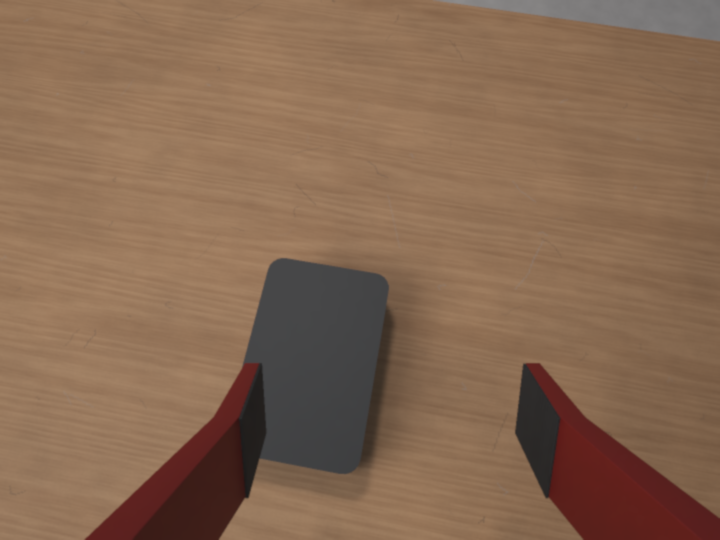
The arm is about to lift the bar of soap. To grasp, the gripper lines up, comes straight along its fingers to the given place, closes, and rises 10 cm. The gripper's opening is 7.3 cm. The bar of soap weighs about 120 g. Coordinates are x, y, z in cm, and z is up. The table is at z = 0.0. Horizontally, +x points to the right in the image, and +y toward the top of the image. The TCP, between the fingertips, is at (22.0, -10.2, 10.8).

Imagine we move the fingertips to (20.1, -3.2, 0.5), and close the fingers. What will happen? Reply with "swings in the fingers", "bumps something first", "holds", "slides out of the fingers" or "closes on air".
bumps something first

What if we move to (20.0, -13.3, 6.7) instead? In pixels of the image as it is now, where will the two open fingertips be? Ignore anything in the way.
(220, 506) and (435, 506)

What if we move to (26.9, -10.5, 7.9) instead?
(423, 420) and (638, 420)

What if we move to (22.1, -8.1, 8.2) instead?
(283, 347) and (491, 347)

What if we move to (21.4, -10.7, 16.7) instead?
(172, 384) and (590, 385)
